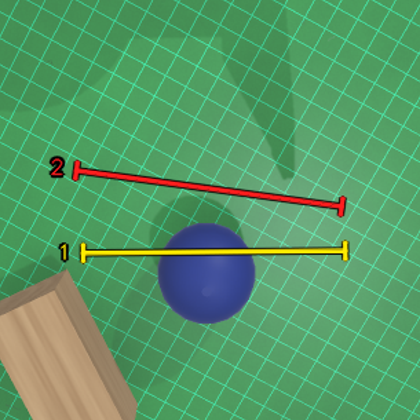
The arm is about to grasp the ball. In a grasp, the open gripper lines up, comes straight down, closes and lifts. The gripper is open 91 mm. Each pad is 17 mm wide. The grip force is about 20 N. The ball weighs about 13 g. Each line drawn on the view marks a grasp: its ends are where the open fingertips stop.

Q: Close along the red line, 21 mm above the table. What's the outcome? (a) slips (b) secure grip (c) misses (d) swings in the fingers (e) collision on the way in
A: c
